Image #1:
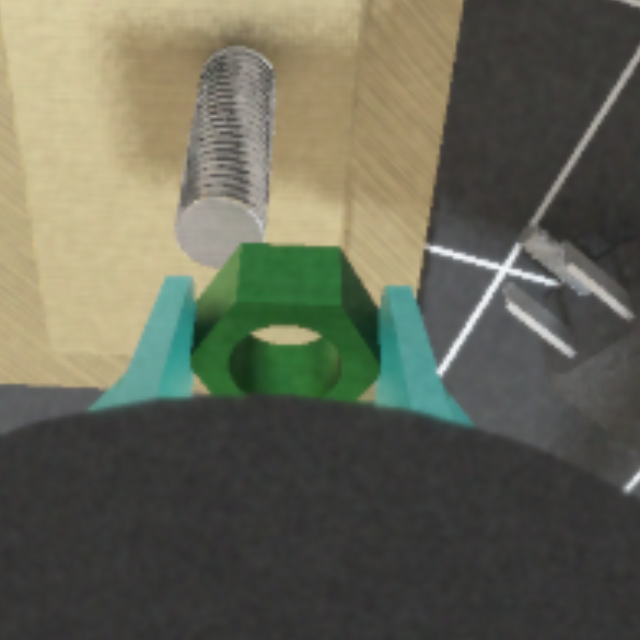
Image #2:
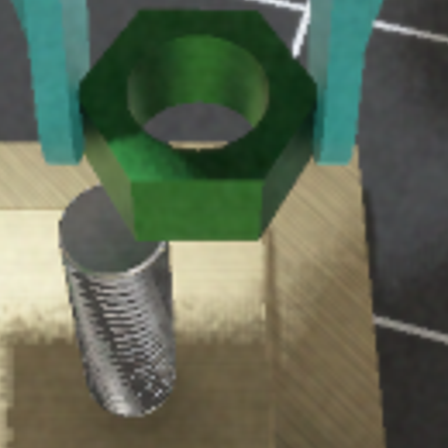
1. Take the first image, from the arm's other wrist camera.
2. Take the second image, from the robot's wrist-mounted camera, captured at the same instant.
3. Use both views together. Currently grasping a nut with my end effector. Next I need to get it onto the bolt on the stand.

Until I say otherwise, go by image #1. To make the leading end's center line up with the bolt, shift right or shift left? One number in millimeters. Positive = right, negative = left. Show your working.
Leading end at (287, 306), bolt at (219, 236)
Gap along the axis ≈ 13.0 mm
Pushed straight on, it lands at (290, 237)
Its miss has a component of 71.1 px right
Scale that way ≈ 7.86 px/mm
Offset = 71.1 / 7.86 = 9.0 mm
Final answer: -9.0

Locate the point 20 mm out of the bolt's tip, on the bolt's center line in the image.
(206, 346)

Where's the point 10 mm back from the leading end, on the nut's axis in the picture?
(285, 366)

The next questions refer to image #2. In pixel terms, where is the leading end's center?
(198, 155)

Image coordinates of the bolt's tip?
(112, 227)

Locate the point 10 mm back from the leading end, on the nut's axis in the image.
(197, 91)

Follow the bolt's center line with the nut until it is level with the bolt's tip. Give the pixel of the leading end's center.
(199, 224)
